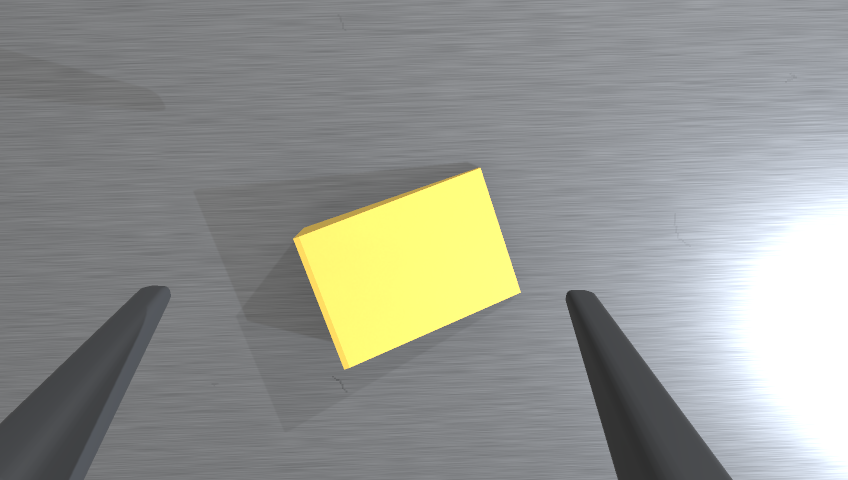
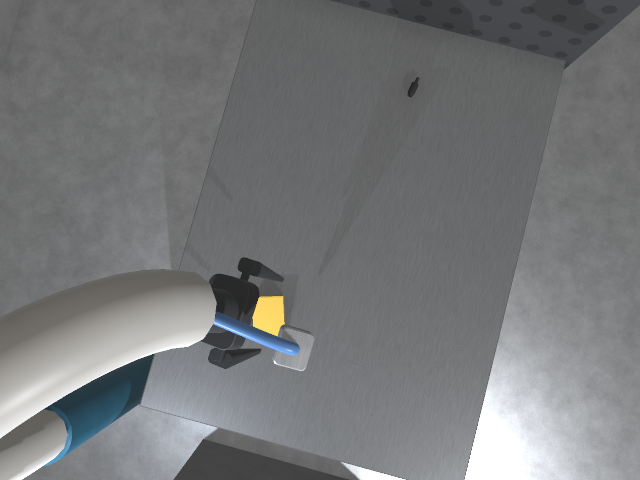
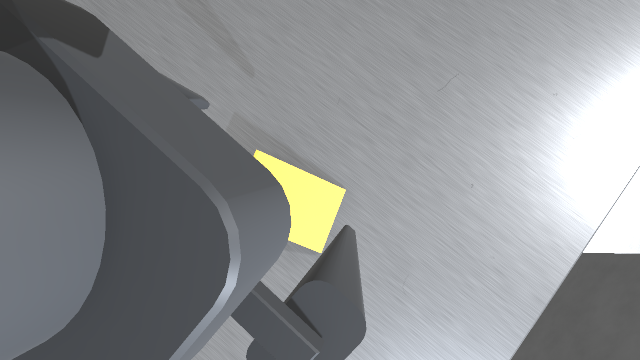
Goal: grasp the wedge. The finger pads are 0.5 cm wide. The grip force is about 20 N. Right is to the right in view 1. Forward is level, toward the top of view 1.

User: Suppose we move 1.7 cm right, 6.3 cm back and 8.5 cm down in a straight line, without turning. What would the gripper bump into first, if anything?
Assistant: The table
